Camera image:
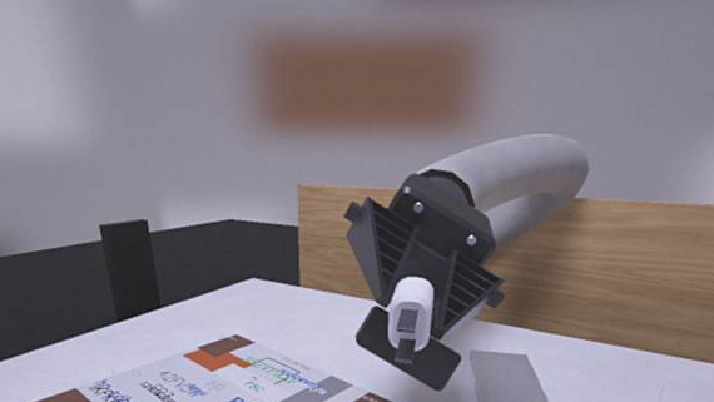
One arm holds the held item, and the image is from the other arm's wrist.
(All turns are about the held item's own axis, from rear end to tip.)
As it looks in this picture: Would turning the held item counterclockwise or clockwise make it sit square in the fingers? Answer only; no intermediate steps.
Clockwise

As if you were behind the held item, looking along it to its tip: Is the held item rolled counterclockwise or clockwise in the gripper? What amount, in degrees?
Clockwise, 28.9 degrees

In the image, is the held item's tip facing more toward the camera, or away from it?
Toward
